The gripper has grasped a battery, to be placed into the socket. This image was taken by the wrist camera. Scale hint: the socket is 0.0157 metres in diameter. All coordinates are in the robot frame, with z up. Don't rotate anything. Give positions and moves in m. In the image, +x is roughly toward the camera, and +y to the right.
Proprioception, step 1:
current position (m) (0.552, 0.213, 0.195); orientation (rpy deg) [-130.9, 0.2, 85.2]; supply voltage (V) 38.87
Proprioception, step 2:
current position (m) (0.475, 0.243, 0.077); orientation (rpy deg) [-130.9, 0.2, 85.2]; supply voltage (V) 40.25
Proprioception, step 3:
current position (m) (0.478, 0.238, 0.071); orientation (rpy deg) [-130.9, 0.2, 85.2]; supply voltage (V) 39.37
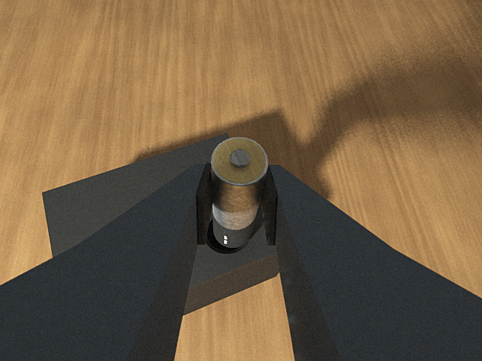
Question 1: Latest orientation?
[-130.9, 0.2, 85.2]

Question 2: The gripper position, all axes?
(0.478, 0.238, 0.071)

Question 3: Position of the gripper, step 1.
(0.552, 0.213, 0.195)
